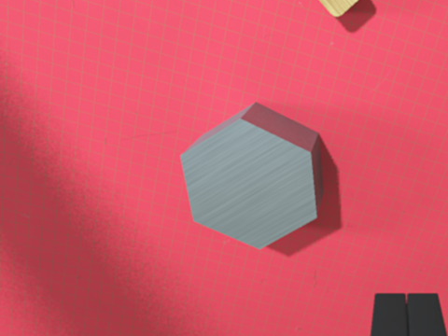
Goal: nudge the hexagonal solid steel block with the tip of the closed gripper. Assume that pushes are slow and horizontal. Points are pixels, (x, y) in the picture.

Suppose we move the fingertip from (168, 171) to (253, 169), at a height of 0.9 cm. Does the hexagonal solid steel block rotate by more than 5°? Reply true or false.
false
